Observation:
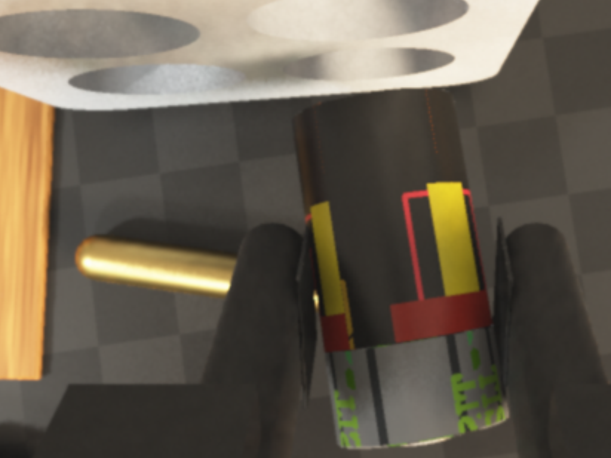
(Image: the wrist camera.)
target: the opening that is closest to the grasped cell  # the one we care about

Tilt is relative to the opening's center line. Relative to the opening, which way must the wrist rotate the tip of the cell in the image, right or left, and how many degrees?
Right, 5 degrees
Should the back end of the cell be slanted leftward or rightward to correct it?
It should be slanted leftward.
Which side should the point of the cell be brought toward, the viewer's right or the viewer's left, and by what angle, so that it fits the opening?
The viewer's right, 5°
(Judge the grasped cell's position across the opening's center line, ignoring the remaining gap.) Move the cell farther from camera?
Yes
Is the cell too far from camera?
No
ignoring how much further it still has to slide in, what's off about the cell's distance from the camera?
it's too close
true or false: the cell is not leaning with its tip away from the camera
false
